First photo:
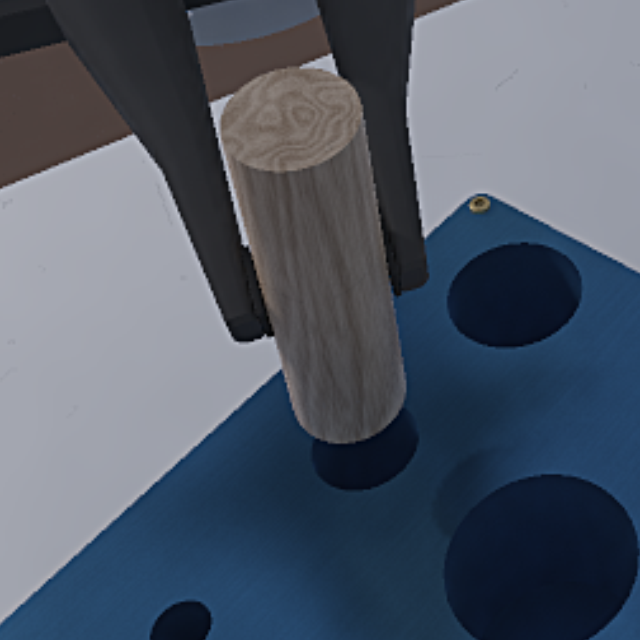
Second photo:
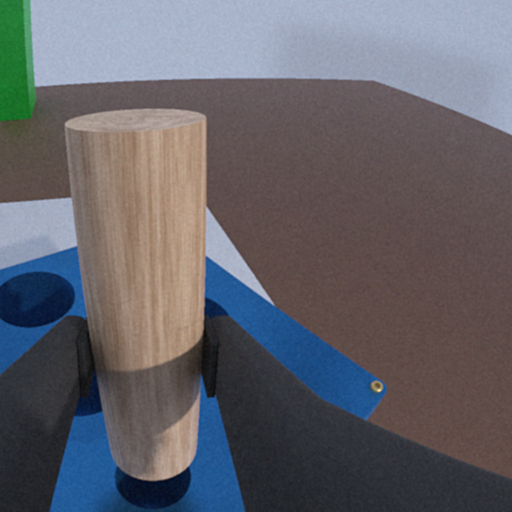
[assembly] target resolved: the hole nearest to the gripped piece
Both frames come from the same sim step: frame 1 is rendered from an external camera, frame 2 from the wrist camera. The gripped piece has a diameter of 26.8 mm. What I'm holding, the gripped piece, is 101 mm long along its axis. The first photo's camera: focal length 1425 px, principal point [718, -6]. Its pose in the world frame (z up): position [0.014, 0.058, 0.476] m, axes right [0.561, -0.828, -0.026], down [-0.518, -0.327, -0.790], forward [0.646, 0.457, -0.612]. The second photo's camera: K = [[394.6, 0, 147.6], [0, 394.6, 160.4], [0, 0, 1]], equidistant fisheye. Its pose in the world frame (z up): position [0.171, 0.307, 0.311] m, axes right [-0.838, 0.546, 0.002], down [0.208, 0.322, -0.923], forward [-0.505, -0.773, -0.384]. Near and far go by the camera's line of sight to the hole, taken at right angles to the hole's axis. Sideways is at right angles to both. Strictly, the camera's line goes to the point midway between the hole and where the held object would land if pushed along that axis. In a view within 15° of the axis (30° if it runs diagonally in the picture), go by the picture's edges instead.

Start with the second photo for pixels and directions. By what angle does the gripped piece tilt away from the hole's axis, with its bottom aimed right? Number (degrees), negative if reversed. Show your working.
Bottom at [153, 445]
50 mm back along its center line: [146, 331]
If it were straight, that would be at [156, 350]
The difference has a component of 10.3 px left
At about 4.32 px/mm, that's 10.3 / 4.32 = 2.4 mm
Its tail end leans asin(2.4 / 50) = 3° that way, so its bottom points right
Answer: 3
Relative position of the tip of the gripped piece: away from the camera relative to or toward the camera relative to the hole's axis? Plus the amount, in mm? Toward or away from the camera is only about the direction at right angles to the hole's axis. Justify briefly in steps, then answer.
The second photo: bottom at [153, 445], hole at [152, 476]
The first photo: bottom at [349, 392], hole at [365, 443]
Let g be the gap along the axis, d the offset away from the second photo's camera, and s the offset to the right in the second photo
s ≈ 0.0 mm
In the second photo it looks 10.4 mm out along the axis: 0.37 g + 0.93 d = 10.4
In the first photo it looks 12.6 mm out along the axis: 0.61 g - 0.79 d + 0.05 s = 12.6
Solving: g = 23.2 mm, d = 2.0 mm
Answer: Away, 2.0 mm
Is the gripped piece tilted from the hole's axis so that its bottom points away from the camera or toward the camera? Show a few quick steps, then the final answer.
If it were straight, the gripped piece would be seen about 26° from end-on
It's seen about 34° from end-on
Its tail end leans 34 - 26 = 8° away from the camera, so its bottom points toward the camera
Answer: Toward
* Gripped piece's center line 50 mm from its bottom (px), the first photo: [323, 271]
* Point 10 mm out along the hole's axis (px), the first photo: [358, 419]
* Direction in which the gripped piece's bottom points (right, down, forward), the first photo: [-0.06, 0.72, 0.69]
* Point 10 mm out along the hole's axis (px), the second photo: [153, 466]
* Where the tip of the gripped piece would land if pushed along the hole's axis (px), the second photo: [152, 471]
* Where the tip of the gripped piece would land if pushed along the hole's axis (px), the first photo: [366, 449]
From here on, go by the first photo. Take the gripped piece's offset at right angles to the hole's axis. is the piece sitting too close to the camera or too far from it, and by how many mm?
too close to the camera, 2.0 mm
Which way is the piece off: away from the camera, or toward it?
toward
